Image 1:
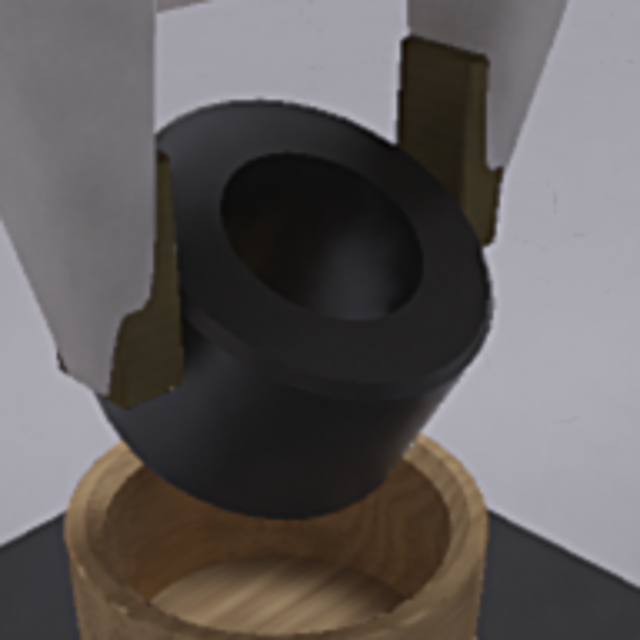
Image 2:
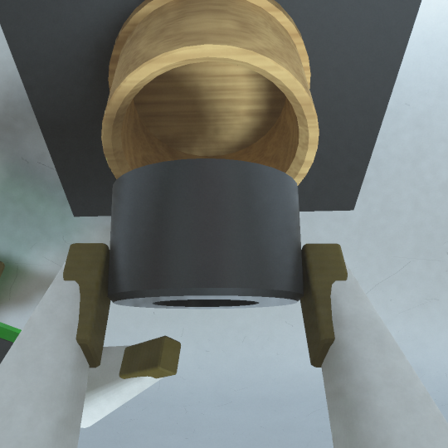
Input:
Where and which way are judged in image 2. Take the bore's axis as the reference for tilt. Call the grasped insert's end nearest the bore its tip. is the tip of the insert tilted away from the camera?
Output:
no
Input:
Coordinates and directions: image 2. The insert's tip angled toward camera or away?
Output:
toward
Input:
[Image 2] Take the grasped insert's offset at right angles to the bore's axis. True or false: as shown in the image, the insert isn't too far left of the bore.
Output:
False
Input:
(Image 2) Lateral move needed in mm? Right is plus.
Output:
1.2 mm
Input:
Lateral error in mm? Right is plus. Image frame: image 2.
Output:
-1.2 mm
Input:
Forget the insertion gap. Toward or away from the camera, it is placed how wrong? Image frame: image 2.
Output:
Too much toward the camera
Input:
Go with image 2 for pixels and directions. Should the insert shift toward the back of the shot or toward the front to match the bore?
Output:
Toward the back
